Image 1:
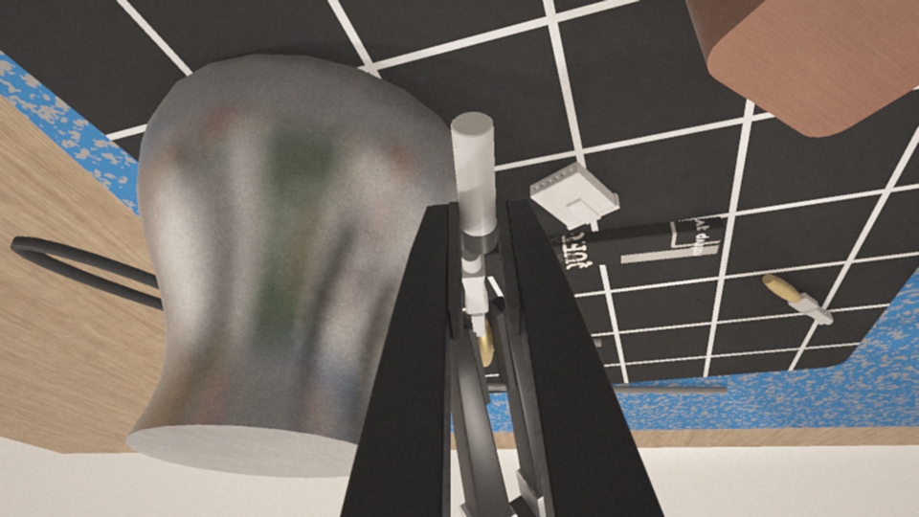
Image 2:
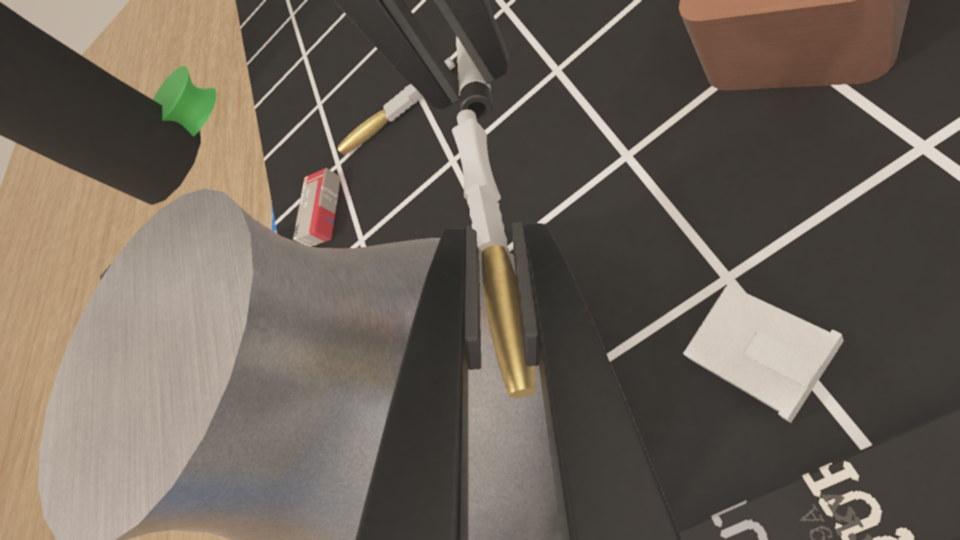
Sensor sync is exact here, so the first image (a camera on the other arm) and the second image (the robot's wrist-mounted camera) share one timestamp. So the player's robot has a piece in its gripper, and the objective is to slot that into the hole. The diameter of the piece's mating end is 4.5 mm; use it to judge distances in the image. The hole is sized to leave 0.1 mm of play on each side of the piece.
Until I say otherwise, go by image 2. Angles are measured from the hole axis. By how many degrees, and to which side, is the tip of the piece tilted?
5° to the left
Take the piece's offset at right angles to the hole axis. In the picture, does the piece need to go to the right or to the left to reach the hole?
It needs to go to the right.
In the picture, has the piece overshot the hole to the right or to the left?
It has overshot to the left.
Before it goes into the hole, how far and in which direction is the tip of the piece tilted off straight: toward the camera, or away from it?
8° toward the camera
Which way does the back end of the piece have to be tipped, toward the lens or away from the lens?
Toward the lens
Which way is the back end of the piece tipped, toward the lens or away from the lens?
Away from the lens
